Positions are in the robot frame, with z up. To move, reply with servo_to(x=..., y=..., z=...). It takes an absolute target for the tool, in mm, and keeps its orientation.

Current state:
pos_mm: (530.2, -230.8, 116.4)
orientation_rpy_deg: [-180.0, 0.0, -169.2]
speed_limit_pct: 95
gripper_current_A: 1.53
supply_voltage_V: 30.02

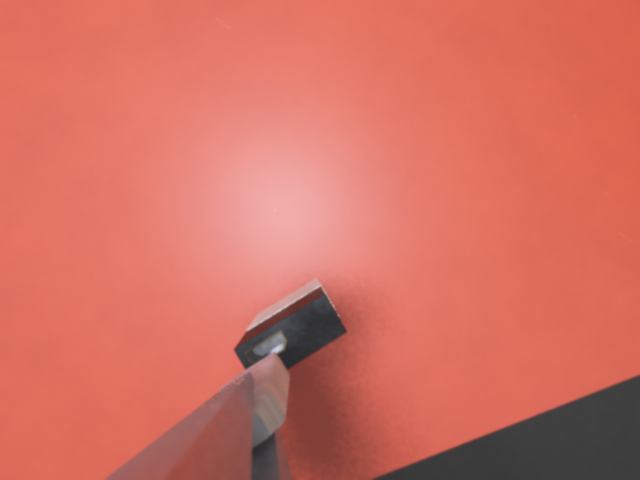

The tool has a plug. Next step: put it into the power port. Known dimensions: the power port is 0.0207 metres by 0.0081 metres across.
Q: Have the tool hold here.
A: servo_to(x=530.2, y=-230.8, z=116.4)
